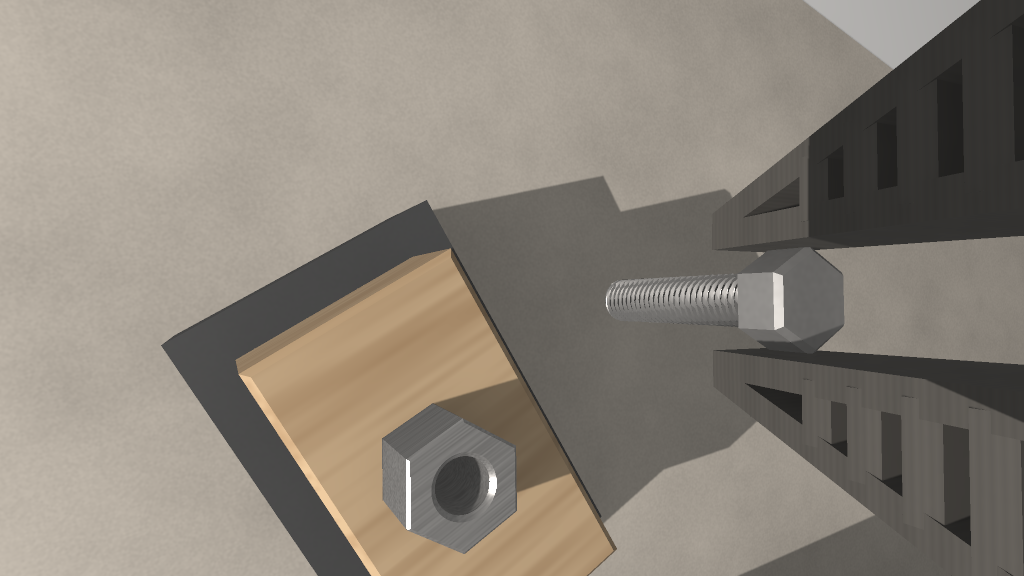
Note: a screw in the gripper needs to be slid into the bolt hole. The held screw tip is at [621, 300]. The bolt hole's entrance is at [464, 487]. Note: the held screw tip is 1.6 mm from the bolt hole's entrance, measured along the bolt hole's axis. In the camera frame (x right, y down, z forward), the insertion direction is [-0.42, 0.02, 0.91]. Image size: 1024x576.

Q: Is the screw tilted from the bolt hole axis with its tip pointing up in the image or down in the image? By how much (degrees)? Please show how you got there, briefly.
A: Tip at [621, 300]
30 mm back along its center line: [799, 300]
If it were straight, that would be at [799, 300]
The difference has a component of 0.2 px up in the image
At about 9.98 px/mm, that's 0.2 / 9.98 = 0.0 mm
Its rear end leans asin(0.0 / 30) = 0° that way
Final answer: 0 degrees
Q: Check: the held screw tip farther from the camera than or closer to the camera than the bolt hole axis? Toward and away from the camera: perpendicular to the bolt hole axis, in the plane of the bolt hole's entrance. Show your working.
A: Tip at [621, 300], bolt hole at [464, 487]
Gap along the axis ≈ 1.6 mm
Pushed straight in, it lands at [615, 300]
Its miss has a component of 97.8 px farther from the camera
Scale that way ≈ 6.47 px/mm
Offset = 97.8 / 6.47 = 15.1 mm
Final answer: farther
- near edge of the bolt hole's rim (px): [437, 481]
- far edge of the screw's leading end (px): [637, 306]
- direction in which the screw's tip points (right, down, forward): [-0.42, 0.02, 0.91]
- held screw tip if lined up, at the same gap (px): [469, 490]
